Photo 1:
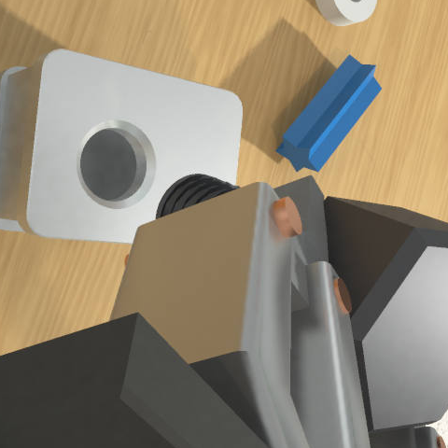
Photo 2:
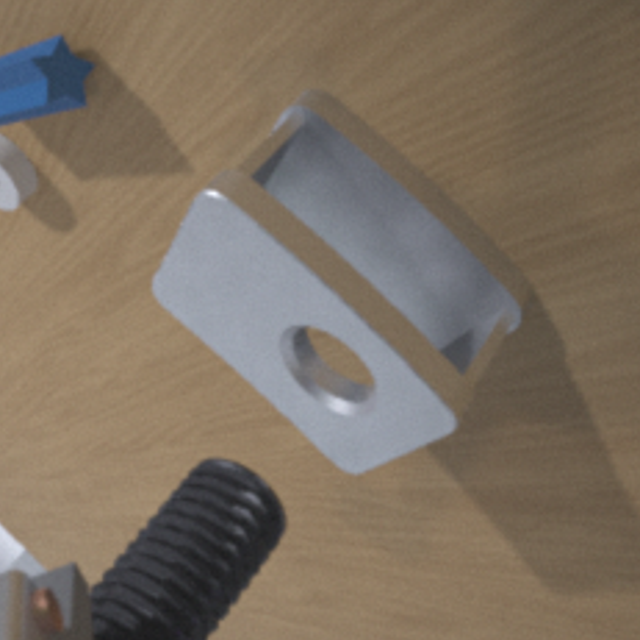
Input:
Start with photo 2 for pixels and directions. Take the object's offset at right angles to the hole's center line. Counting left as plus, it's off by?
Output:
-2.0 mm
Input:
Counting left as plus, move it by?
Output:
2.0 mm
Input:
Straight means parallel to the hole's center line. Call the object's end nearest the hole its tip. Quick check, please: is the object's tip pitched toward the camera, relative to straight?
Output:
No
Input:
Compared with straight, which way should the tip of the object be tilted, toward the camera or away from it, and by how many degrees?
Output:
Toward the camera, 13°
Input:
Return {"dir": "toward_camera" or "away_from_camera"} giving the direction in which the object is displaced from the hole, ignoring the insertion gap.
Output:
{"dir": "toward_camera"}
